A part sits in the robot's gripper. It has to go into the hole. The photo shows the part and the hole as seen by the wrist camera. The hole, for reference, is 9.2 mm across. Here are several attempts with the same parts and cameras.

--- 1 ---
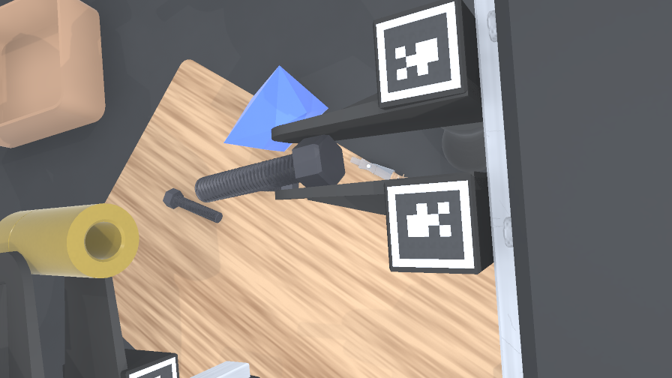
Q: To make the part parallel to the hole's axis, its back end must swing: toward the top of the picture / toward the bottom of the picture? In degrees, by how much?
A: Down, 5 deg
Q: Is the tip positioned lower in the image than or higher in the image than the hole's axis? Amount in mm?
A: Higher, 11.9 mm
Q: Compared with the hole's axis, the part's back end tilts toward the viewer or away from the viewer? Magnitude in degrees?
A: 0 deg
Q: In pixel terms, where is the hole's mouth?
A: x=105, y=240

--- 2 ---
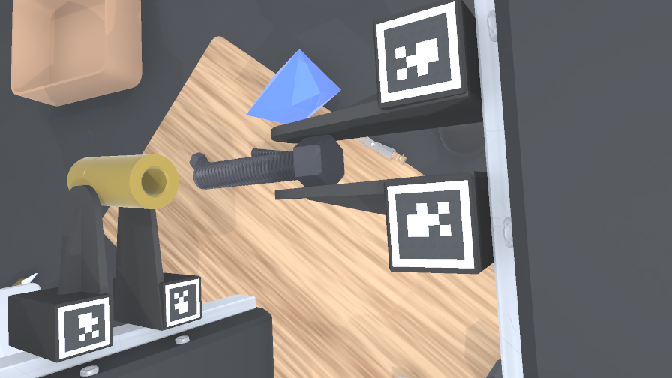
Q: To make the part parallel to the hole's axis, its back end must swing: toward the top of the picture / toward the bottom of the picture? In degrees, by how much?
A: Down, 5 deg
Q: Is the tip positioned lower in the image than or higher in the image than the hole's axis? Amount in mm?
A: Higher, 1.7 mm
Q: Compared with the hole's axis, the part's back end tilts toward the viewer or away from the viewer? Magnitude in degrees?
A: Away, 2 deg
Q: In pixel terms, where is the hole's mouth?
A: x=155, y=181

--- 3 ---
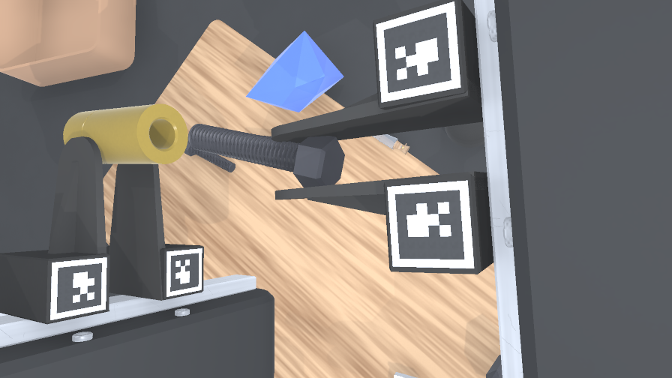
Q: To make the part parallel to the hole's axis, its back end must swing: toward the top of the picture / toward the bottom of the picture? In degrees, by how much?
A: Up, 11 deg
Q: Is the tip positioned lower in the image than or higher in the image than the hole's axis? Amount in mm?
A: Lower, 1.1 mm
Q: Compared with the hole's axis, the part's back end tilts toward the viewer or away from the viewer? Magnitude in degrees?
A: Away, 3 deg
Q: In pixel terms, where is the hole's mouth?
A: x=163, y=134
